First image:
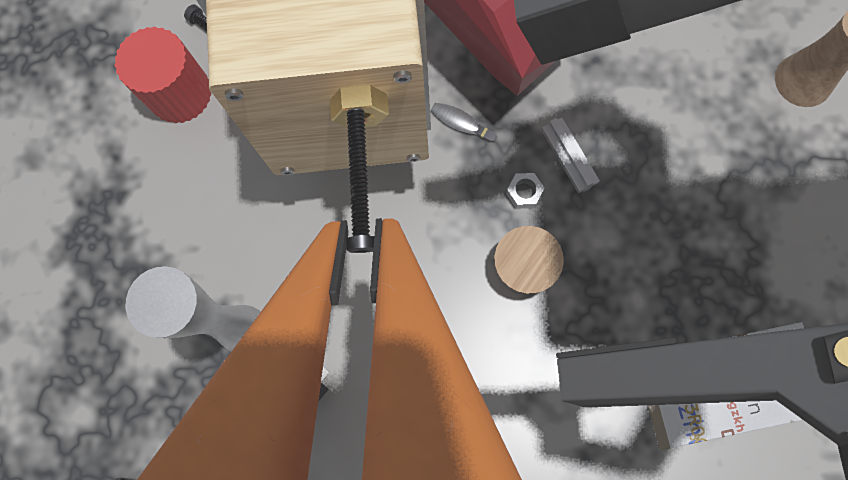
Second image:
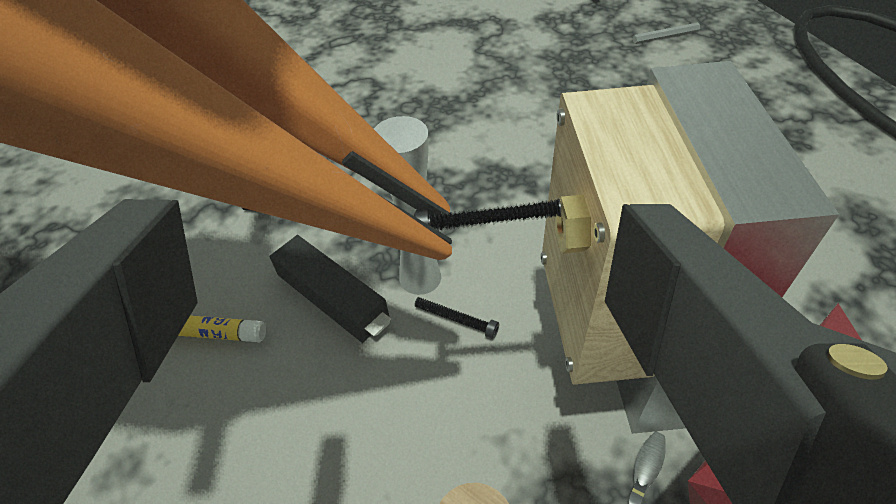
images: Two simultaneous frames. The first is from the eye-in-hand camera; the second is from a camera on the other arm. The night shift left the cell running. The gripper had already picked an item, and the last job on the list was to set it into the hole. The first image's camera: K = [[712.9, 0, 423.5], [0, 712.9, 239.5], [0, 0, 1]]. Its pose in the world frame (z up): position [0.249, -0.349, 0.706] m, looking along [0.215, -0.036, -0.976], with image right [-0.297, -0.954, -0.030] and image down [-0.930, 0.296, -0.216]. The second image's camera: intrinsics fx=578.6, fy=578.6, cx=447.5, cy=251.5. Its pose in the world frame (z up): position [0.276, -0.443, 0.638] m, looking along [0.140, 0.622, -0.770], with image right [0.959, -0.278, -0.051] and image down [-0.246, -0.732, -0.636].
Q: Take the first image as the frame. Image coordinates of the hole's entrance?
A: [360, 118]

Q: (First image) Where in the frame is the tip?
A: [355, 110]

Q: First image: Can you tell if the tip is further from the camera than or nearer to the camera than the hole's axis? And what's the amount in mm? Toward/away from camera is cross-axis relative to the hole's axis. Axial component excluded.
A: Nearer, 6 mm

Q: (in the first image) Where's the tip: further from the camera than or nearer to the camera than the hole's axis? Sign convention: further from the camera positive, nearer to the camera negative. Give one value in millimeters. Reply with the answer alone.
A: -6

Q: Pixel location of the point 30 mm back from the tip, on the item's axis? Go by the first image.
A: [360, 221]

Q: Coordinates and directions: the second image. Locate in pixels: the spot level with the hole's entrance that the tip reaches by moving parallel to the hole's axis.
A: [562, 207]

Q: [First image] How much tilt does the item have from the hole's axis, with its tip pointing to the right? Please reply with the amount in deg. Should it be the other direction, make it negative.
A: 2

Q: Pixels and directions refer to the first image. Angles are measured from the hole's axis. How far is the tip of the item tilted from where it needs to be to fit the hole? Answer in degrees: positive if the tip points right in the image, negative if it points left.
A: +2°

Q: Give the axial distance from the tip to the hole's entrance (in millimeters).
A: 0 mm

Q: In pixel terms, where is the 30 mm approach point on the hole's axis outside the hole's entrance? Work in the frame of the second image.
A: [448, 236]

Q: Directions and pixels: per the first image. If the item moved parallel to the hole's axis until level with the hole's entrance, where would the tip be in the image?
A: [355, 109]

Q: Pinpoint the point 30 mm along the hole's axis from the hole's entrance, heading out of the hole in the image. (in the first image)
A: [369, 223]

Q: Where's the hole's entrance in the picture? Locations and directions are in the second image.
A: [560, 225]

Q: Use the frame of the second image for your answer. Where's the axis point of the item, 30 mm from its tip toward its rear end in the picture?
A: [445, 221]

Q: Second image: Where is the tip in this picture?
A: [560, 207]

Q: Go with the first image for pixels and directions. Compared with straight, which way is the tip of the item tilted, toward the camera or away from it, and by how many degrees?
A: Toward the camera, 5°

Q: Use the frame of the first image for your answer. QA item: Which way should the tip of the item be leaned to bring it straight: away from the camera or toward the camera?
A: The tip should be leaned 5° away from the camera.

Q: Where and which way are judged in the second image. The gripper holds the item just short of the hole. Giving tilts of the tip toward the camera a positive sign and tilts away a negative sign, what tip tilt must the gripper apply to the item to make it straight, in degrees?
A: -5°

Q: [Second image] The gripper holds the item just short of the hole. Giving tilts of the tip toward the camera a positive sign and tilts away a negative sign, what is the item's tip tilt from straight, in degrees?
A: +5°

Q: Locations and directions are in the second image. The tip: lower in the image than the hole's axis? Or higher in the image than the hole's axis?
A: Higher

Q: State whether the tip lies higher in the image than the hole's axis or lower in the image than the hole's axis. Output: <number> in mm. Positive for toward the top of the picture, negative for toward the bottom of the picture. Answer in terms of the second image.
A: 5
